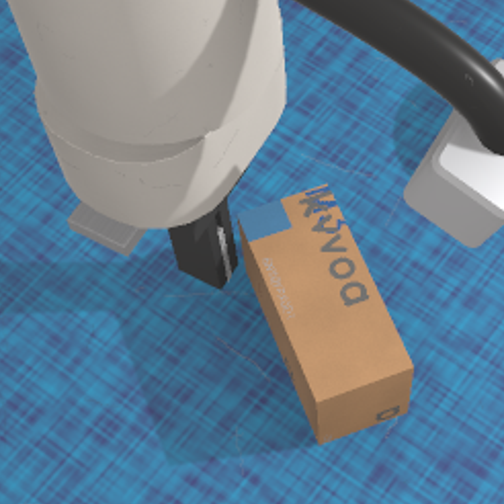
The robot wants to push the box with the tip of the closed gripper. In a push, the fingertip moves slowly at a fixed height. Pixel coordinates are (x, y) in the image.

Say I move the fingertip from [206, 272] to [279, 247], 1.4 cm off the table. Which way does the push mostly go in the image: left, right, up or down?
right

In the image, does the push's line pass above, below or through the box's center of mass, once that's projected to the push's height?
Above it

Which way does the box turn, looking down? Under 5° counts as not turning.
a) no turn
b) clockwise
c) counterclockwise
b
